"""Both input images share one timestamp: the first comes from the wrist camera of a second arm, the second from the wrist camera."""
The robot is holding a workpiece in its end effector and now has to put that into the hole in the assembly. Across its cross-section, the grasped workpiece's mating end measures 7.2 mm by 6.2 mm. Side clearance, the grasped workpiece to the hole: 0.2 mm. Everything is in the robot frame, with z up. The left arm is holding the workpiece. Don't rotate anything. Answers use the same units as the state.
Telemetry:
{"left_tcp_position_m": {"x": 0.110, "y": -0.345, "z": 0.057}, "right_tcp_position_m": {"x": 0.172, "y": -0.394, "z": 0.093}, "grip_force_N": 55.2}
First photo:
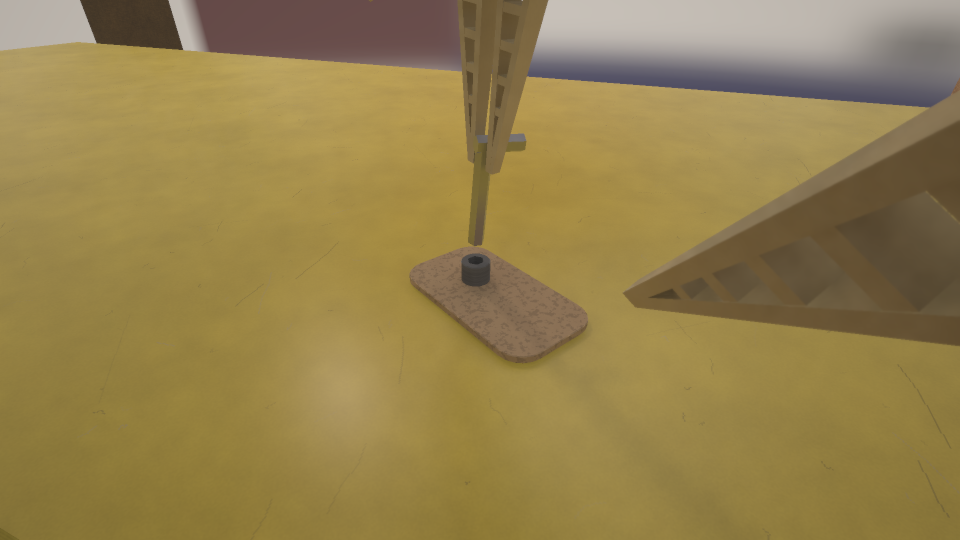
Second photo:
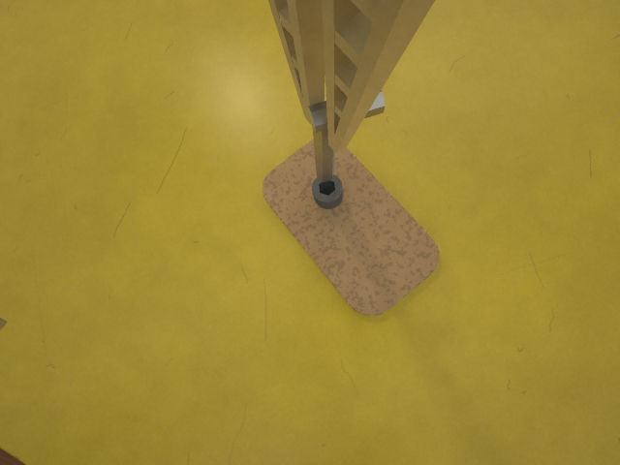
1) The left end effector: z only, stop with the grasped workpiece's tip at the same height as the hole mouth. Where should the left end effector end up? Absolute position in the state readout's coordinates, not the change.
{"x": 0.110, "y": -0.345, "z": 0.049}
